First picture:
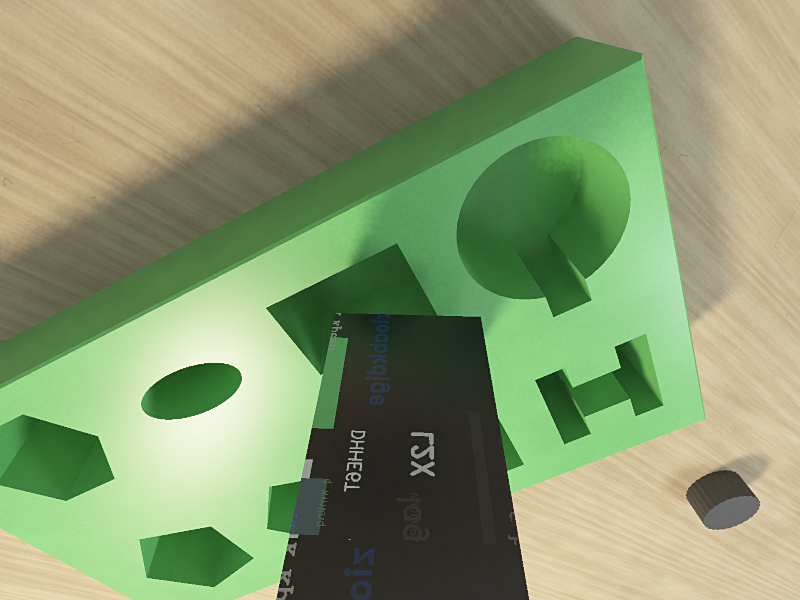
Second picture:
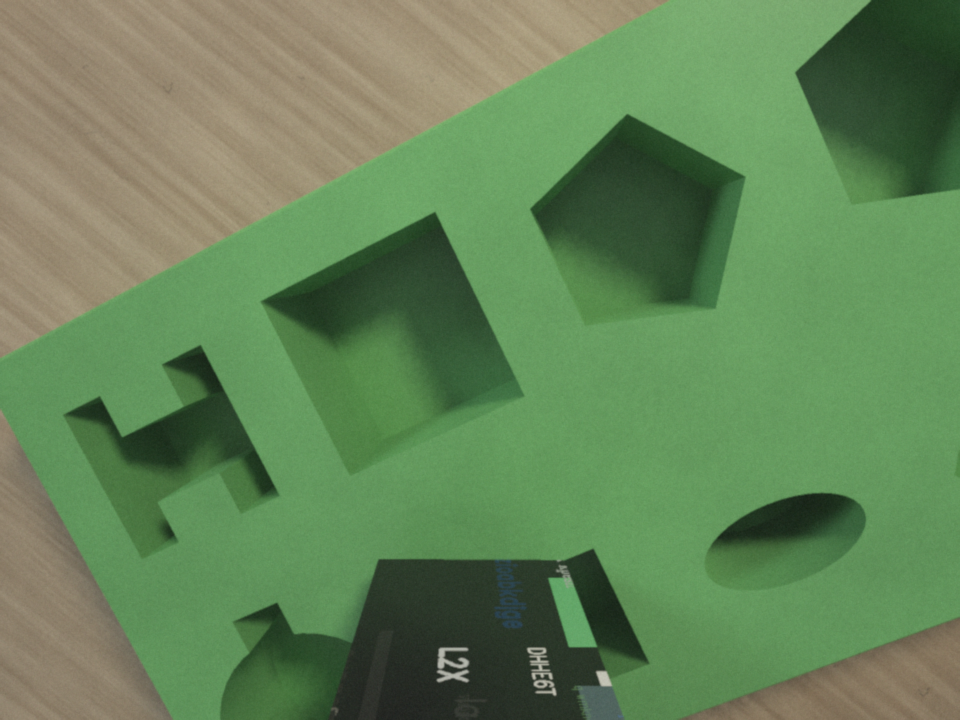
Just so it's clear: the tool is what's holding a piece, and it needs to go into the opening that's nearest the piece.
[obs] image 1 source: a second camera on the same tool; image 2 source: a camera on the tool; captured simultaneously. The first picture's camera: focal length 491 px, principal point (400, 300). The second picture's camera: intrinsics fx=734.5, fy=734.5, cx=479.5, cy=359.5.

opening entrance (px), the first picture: (355, 314)
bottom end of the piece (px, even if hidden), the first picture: (406, 350)
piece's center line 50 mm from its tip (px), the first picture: (403, 554)
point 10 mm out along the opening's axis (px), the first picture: (357, 339)
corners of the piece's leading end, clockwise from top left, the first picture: (338, 313), (477, 317), (468, 383), (343, 380)
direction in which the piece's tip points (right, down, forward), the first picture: [0.02, -0.60, 0.80]
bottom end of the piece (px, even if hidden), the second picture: (470, 620)
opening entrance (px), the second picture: (536, 640)
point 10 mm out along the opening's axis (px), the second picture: (535, 669)
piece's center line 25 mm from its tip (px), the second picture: (472, 693)
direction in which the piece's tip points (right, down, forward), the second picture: [-0.02, -0.09, 1.00]
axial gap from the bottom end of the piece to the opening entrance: 6.8 mm
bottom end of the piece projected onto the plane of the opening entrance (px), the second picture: (474, 602)
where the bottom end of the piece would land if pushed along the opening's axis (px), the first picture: (403, 333)
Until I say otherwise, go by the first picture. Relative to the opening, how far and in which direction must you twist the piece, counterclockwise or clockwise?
Twist it 27° counterclockwise.
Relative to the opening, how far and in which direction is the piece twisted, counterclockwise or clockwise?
It's twisted 27° clockwise.
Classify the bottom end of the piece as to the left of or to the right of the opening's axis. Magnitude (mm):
right, 11.5 mm
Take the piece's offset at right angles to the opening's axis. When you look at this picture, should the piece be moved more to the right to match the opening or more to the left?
left
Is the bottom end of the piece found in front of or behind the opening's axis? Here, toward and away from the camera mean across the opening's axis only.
behind
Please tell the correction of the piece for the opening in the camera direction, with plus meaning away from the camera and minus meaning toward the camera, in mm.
-8.0 mm
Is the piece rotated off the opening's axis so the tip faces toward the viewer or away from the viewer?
toward
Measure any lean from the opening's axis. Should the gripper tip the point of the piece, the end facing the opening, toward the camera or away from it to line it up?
Away from it
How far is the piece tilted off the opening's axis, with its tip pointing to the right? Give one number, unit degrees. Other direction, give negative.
+8
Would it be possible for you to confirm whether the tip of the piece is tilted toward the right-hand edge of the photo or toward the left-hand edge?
It is tilted toward the right-hand edge.
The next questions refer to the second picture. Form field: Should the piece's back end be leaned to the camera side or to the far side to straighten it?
The back end should be leaned 4° to the far side.
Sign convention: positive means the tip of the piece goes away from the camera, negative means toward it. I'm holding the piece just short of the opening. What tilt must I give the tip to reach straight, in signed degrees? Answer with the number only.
-4
